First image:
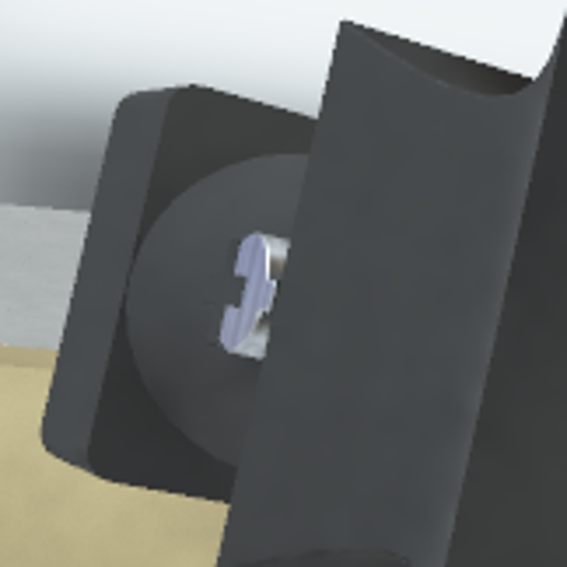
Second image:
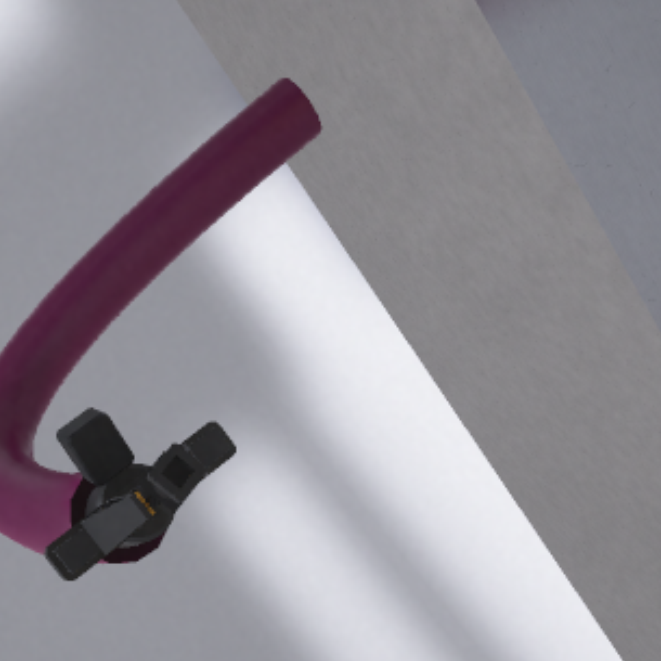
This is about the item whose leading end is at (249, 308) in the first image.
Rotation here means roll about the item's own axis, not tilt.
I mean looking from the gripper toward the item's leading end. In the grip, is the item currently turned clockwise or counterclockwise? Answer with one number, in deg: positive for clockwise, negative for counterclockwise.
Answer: 13
